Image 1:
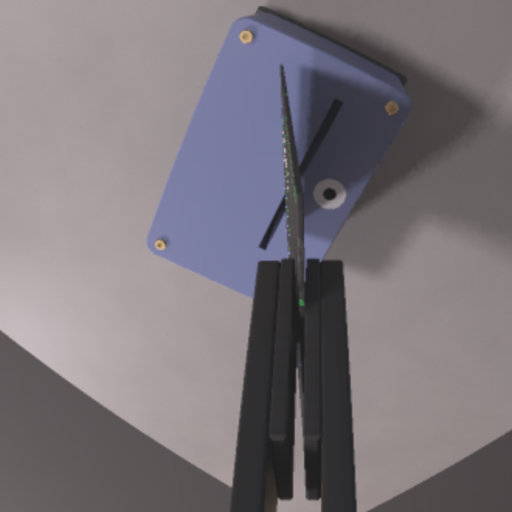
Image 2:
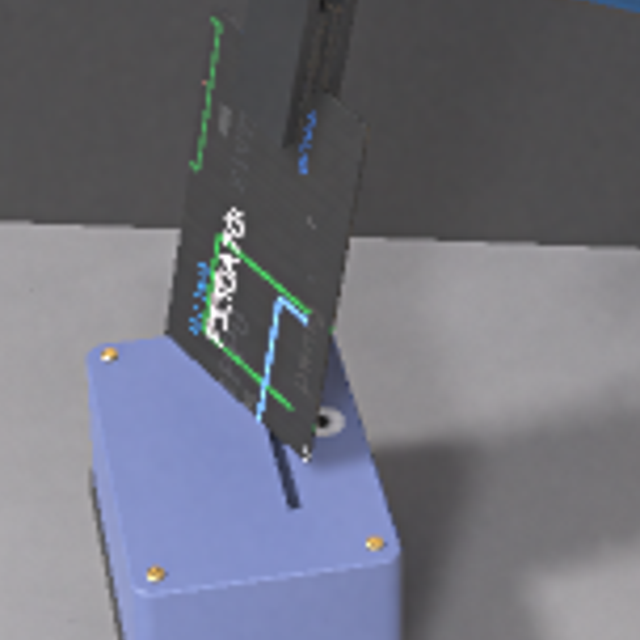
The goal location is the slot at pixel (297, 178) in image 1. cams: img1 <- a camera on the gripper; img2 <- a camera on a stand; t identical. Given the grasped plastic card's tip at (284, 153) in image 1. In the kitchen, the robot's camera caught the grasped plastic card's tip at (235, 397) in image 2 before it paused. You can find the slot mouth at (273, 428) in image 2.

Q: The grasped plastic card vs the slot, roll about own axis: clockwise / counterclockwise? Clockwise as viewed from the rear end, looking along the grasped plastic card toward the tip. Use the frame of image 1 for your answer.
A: Counterclockwise
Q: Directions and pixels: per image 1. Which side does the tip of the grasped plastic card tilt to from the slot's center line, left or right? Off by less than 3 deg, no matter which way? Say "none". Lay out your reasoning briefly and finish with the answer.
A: Tip at (284, 153)
50 mm back along its center line: (292, 236)
If it were straight, that would be at (255, 224)
The difference has a component of 39.5 px right
At about 4.74 px/mm, that's 39.5 / 4.74 = 8.3 mm
Its rear end leans asin(8.3 / 50) = 10° that way, so its tip points left
Answer: Left
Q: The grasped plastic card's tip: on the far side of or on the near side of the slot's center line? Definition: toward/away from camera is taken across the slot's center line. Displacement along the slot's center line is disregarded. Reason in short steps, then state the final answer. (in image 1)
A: Image 1: tip at (284, 153), slot at (297, 178)
Image 2: tip at (235, 397), slot at (273, 428)
Let g be the gap along the axis, d the offset away from image 1's camera, and s the offset to the right in image 1
s ≈ -6.3 mm
In image 1 it looks -6.2 mm out along the axis: 0.36 g + 0.93 d + 0.05 s = -6.2
In image 2 it looks 7.1 mm out along the axis: 0.78 g - 0.6 d + 0.17 s = 7.1
Solving: g = 4.3 mm, d = -8.0 mm
Answer: Near side
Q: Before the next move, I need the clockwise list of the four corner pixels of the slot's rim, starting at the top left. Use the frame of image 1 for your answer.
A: (335, 98), (343, 102), (265, 250), (258, 246)
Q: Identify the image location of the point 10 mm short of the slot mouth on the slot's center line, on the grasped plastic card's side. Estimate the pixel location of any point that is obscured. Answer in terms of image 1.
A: (294, 190)
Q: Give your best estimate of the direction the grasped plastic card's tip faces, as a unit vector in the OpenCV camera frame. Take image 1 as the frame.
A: [-0.06, -0.59, 0.80]
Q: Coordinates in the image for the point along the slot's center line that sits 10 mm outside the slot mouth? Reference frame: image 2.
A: (272, 392)
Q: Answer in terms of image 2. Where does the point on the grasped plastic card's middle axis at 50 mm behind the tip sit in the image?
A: (266, 208)
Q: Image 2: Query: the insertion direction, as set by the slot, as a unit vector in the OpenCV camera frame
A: [0.01, 0.86, 0.51]
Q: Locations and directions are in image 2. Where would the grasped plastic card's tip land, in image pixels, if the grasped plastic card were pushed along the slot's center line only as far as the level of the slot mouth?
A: (236, 412)
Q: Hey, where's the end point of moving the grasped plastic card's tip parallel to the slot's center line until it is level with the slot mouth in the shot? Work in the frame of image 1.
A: (286, 149)
